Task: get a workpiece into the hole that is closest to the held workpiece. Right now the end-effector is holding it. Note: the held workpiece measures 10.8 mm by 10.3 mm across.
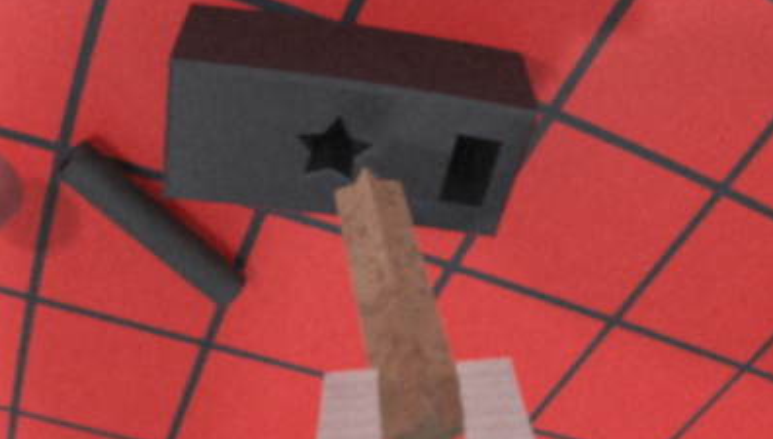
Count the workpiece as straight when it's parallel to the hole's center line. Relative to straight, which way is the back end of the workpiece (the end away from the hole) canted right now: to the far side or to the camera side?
Camera side

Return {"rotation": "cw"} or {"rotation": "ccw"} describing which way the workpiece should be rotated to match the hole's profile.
{"rotation": "cw"}

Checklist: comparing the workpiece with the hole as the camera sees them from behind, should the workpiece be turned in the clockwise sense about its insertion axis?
Yes

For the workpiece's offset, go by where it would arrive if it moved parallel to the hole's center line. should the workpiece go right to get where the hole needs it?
no

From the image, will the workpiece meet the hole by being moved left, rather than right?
Yes

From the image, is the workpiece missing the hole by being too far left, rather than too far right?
No

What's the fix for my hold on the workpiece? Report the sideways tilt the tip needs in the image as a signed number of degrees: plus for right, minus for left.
7°

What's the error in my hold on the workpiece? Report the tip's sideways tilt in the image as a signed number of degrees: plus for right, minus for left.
-7°
